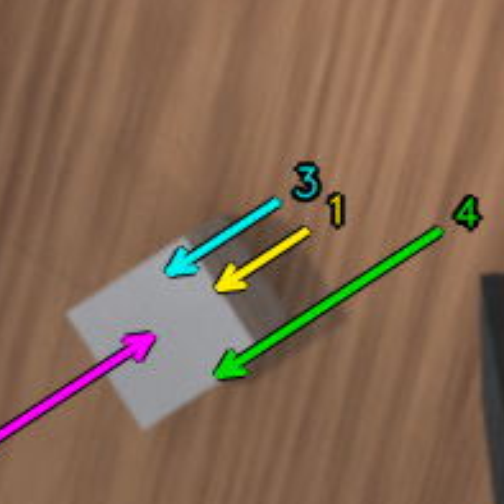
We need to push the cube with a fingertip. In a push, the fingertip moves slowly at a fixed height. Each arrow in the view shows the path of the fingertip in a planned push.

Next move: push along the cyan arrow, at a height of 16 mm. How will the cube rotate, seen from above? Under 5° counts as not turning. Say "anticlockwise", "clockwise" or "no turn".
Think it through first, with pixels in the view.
The push goes from (276, 202) to (170, 271).
In the view, it goes mostly left.
The center of mass is at (186, 313).
The push's line passes above the center of mass.
Pushing left, above the center of mass, turns it counterclockwise.
Answer: anticlockwise
